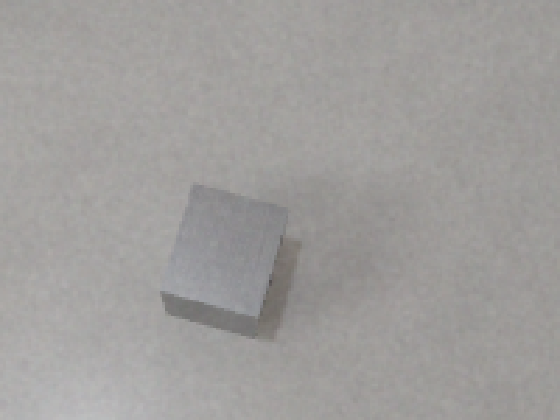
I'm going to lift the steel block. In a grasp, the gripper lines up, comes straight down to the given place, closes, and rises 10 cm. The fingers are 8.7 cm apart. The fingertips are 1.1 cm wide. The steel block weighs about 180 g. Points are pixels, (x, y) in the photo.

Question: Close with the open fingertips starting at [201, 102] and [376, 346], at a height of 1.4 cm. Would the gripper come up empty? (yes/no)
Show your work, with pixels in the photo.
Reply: Way in: clear.
The fingers overlap it by 1.4 cm from their tips.
They meet a corner or a slope.
That's too steep for friction to hold.
Answer: yes
